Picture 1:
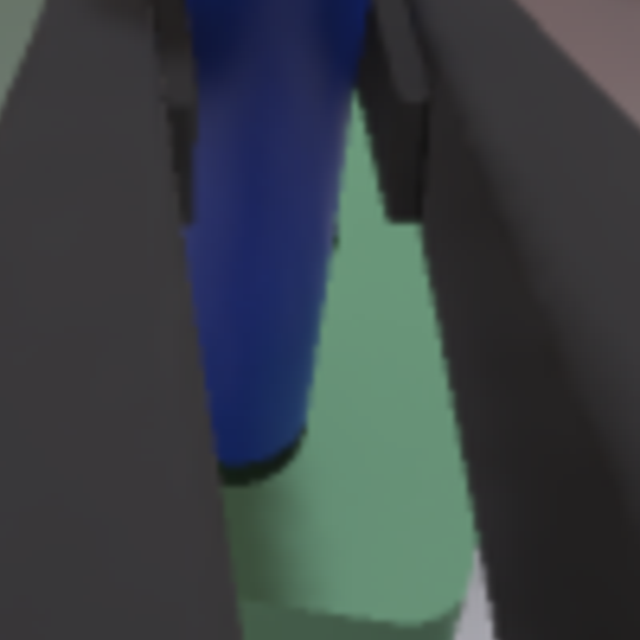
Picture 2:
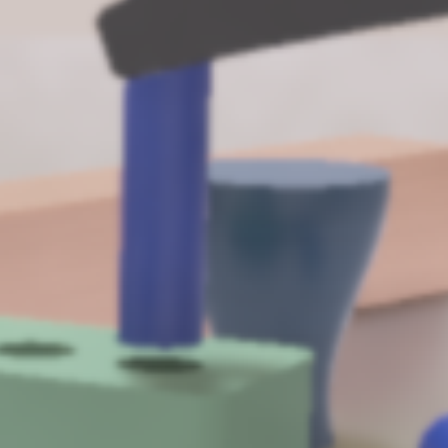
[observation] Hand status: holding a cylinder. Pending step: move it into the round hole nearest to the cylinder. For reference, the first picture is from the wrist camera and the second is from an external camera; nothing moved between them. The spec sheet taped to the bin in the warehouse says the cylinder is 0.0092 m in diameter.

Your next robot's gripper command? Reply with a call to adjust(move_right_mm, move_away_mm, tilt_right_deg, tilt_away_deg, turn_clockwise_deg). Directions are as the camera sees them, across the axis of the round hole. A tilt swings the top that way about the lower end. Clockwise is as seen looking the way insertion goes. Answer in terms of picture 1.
adjust(-0.1, -0.1, 0, 0, 0)
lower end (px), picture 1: (232, 399)
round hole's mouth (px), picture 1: (228, 421)
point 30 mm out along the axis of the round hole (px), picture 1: (262, 103)
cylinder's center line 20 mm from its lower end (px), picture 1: (255, 193)
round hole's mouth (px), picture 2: (159, 364)
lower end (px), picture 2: (159, 341)
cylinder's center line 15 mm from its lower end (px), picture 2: (164, 198)
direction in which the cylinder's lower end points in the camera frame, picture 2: [0.00, 0.96, 0.27]
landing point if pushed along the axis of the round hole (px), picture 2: (159, 363)
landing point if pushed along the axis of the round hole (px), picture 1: (230, 420)
